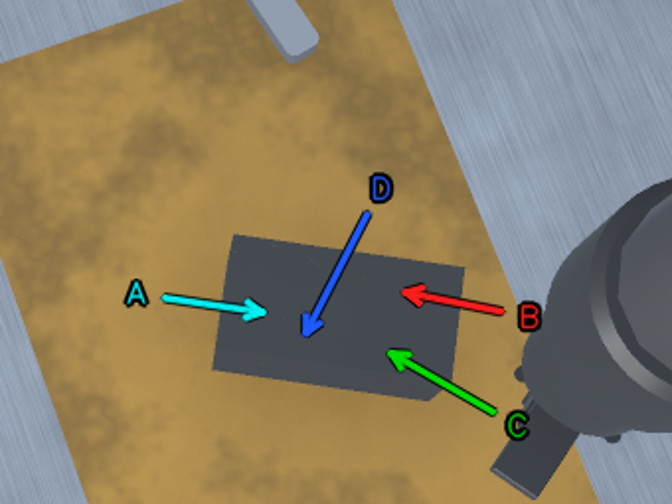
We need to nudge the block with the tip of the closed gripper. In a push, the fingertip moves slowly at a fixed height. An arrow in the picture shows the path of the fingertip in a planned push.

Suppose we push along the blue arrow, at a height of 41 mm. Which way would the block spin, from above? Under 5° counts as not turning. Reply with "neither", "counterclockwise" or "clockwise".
counterclockwise

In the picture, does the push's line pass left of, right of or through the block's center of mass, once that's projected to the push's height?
Left of it

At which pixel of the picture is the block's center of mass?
(333, 320)

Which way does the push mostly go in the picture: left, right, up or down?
down

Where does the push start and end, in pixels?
From (367, 214) to (305, 333)
